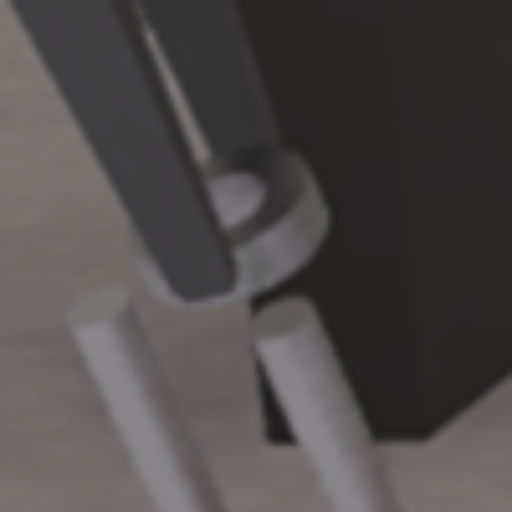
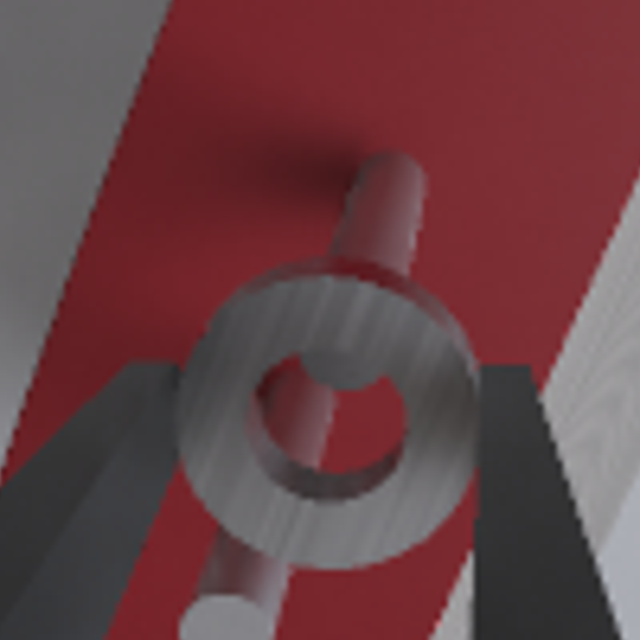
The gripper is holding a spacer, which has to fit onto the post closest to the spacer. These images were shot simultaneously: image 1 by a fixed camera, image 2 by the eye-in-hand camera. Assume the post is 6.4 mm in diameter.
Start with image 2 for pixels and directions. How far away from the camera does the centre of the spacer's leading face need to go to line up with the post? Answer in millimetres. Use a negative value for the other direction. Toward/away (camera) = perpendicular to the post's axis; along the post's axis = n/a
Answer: -1
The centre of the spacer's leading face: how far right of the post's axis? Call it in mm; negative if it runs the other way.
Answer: 0
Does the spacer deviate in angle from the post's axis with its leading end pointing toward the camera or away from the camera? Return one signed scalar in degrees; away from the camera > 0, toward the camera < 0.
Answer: 0
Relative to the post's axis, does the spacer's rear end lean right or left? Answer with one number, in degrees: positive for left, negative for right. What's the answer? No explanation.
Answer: 0
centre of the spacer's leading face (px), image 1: [238, 250]
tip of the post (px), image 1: [280, 319]
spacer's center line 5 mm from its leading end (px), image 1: [218, 206]
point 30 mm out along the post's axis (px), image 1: [163, 54]
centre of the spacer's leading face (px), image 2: [334, 399]
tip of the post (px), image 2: [344, 343]
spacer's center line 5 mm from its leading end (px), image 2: [327, 425]
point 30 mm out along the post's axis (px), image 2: [297, 509]
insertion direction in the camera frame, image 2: [-0.01, -0.30, 0.96]
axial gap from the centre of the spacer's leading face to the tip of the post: 8 mm
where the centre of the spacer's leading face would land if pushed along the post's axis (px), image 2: [345, 360]
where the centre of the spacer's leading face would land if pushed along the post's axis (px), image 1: [269, 321]
